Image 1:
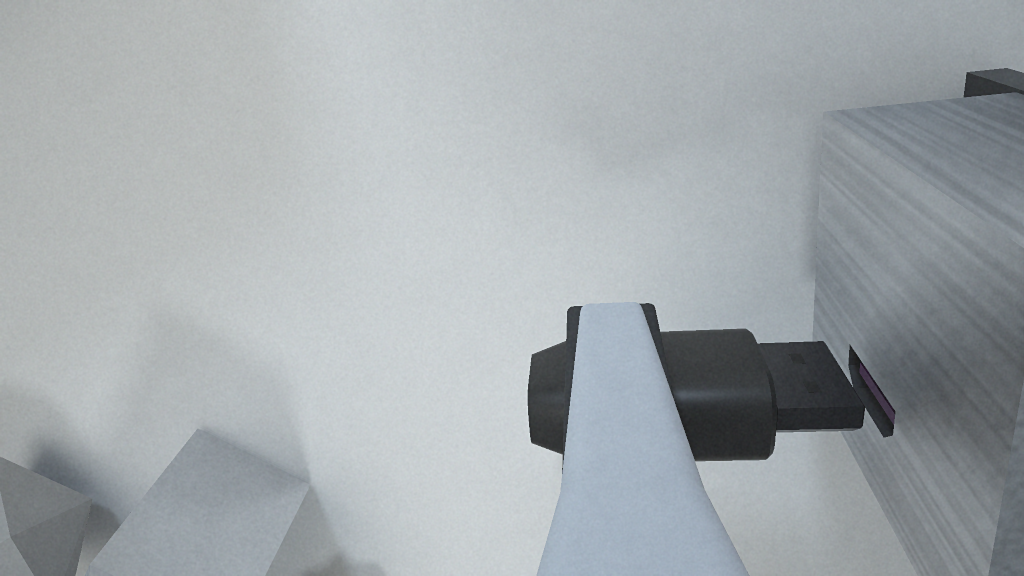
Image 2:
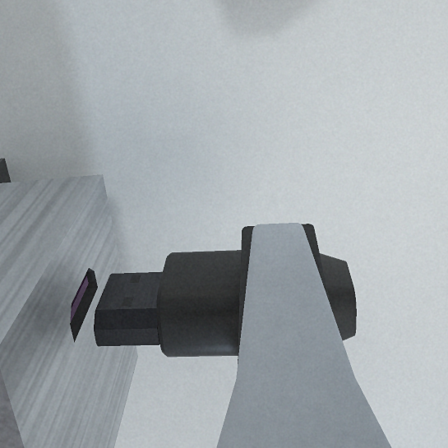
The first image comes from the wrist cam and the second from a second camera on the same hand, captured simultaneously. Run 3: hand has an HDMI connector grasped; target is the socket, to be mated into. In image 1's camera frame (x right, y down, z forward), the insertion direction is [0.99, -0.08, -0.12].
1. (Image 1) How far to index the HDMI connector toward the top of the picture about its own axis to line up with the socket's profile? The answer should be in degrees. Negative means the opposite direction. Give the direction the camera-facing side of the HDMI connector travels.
0.0
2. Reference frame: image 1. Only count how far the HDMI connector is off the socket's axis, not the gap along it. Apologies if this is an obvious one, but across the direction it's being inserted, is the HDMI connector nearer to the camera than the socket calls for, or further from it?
nearer
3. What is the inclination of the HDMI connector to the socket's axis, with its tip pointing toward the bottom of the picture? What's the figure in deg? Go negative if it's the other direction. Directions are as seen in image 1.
1.6
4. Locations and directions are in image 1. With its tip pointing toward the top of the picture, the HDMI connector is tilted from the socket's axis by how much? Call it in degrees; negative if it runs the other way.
-1.6
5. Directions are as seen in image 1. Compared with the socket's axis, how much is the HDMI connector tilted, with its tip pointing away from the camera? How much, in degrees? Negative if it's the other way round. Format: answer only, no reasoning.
1.2
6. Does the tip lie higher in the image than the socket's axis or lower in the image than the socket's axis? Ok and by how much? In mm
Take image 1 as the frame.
1 mm higher
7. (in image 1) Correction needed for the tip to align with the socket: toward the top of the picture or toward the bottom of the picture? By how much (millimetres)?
1 mm down
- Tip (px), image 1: (842, 388)
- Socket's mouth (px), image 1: (869, 393)
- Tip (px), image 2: (104, 304)
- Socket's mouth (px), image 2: (83, 299)
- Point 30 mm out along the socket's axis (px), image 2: (292, 286)
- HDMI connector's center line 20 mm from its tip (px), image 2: (242, 300)
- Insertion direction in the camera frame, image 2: [-0.99, 0.08, 0.12]
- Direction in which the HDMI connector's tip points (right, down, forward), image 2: [-0.99, 0.04, 0.11]
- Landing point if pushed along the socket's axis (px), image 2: (84, 305)
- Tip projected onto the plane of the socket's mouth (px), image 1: (870, 386)
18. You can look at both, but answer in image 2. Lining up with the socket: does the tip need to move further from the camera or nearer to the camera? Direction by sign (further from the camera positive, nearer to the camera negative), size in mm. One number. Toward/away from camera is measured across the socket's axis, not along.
0
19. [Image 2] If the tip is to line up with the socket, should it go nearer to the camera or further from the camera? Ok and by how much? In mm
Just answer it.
0 mm
